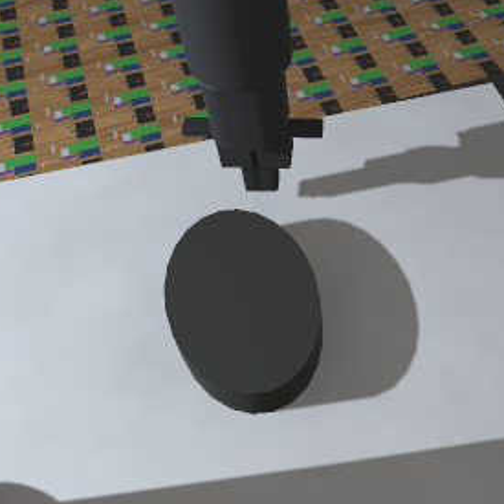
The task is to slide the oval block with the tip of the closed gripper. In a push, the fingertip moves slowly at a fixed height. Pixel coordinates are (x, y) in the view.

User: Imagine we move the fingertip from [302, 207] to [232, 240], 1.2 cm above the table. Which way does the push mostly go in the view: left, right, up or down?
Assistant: left

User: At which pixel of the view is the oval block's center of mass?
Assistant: [244, 304]

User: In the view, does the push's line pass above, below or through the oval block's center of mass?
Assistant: Above it

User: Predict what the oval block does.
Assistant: It slides, and turns counterclockwise by about 25° (seen from above).
